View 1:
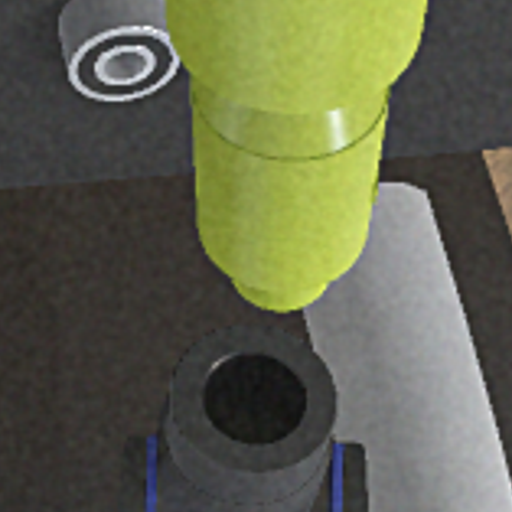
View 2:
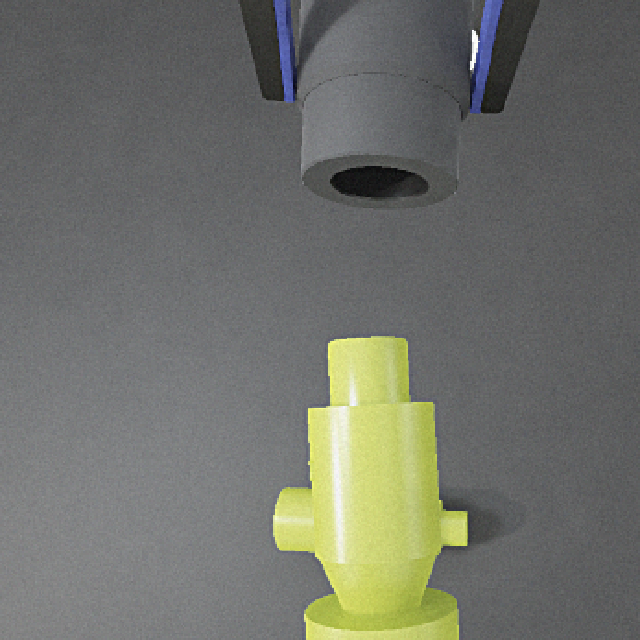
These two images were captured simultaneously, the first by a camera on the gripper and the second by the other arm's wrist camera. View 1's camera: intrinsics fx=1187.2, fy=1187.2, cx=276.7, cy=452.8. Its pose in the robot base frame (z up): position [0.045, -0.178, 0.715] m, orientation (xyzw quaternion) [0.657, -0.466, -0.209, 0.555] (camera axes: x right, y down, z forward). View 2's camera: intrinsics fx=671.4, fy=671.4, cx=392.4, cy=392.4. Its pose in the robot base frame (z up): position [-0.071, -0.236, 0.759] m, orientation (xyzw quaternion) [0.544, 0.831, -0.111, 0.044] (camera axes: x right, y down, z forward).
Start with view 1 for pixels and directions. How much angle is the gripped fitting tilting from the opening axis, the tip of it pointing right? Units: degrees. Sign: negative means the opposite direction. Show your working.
Tip at (280, 270)
30 mm back along its center line: (287, 134)
If it were straight, that would be at (310, 138)
The difference has a component of 23.4 px left
At about 7.95 px/mm, that's 23.4 / 7.95 = 2.9 mm
Its back end leans asin(2.9 / 30) = 6° that way, so its tip points right
Answer: 6

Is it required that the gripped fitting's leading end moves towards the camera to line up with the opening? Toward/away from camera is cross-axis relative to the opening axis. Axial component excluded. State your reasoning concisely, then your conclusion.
View 1: tip at (280, 270), opening at (254, 396)
View 2: tip at (367, 341), opening at (379, 185)
Let g be the gap along the axis, d the offset away from view 1's camera, and s the offset to the right in view 1
s ≈ -0.5 mm
In view 1 it looks 19.1 mm out along the axis: 0.47 g + 0.88 d = 19.1
In view 2 it looks 28.4 mm out along the axis: 0.94 g + 0.33 d - 0.07 s = 28.4
Solving: g = 27.8 mm, d = 6.9 mm
Answer: yes
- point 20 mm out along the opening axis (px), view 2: (374, 294)
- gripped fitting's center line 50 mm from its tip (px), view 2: (381, 606)
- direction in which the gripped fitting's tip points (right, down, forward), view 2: [-0.05, -1.00, 0.02]
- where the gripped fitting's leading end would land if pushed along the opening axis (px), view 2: (373, 197)
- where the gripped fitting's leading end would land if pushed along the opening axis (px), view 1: (259, 360)
